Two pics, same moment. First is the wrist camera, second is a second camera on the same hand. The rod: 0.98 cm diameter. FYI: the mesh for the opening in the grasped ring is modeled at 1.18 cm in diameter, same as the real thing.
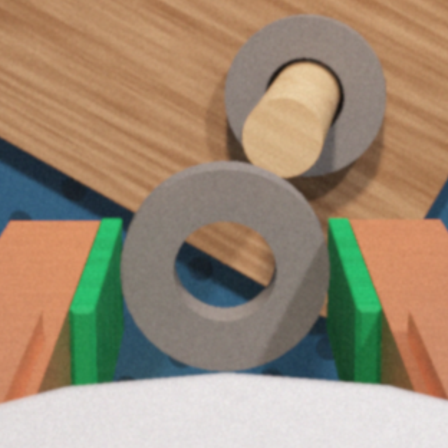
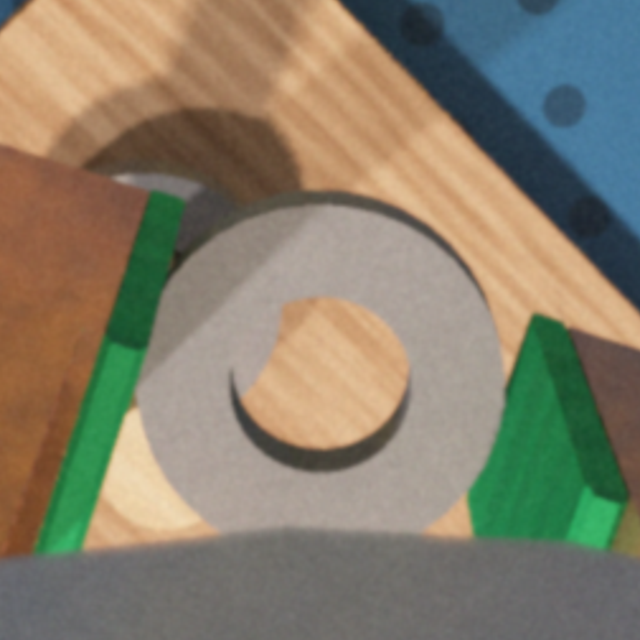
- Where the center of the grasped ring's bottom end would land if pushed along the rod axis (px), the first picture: [235, 240]
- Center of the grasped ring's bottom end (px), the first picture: [225, 259]
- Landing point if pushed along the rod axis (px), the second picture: [303, 317]
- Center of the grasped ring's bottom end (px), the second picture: [320, 363]

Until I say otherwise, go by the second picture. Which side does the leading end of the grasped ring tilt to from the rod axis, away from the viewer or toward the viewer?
Away

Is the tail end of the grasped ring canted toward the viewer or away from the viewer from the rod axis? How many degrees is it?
5° toward
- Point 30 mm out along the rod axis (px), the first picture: [253, 191]
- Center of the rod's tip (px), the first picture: [282, 138]

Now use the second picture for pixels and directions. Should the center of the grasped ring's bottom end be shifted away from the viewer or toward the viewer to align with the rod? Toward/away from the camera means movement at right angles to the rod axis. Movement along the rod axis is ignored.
Away

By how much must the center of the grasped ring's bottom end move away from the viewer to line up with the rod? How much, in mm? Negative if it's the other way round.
8.0
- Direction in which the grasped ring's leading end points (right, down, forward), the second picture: [0.00, -0.17, 0.98]
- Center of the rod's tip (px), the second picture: [169, 464]

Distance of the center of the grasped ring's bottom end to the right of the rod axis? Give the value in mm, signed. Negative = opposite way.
11.8

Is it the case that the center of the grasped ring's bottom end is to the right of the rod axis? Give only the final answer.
Yes
